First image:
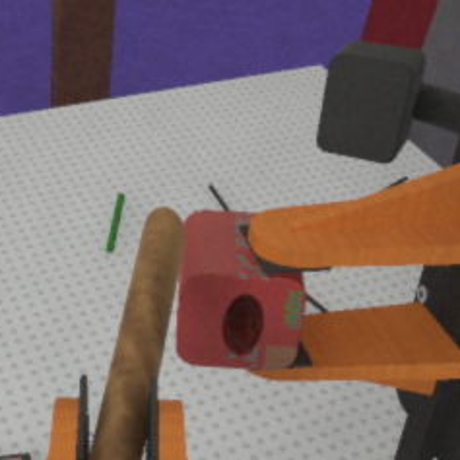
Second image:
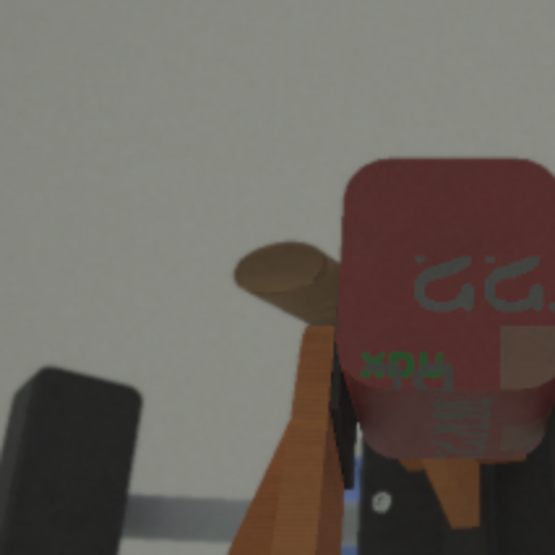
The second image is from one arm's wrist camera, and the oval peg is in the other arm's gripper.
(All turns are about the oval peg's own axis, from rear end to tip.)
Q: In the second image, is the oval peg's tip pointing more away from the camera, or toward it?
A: toward
